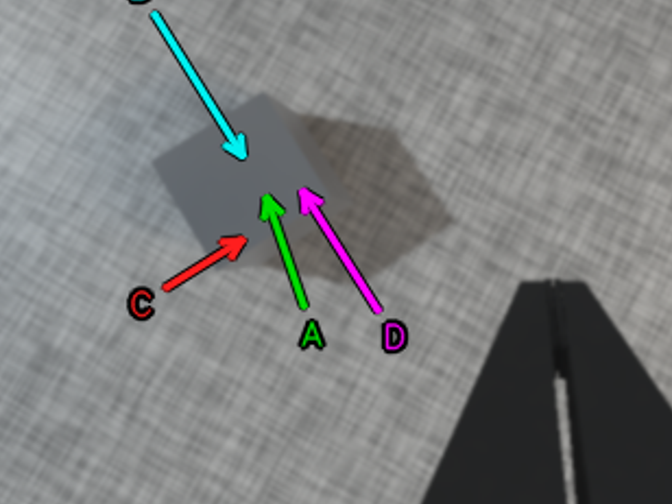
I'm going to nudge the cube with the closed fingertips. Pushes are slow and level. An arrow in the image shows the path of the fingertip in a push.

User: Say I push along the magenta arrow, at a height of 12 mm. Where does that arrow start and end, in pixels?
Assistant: From (377, 310) to (303, 192)

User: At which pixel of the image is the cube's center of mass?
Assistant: (260, 183)

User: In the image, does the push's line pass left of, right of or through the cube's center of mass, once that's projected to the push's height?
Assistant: Right of it

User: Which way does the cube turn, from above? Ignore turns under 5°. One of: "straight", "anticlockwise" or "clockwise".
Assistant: anticlockwise
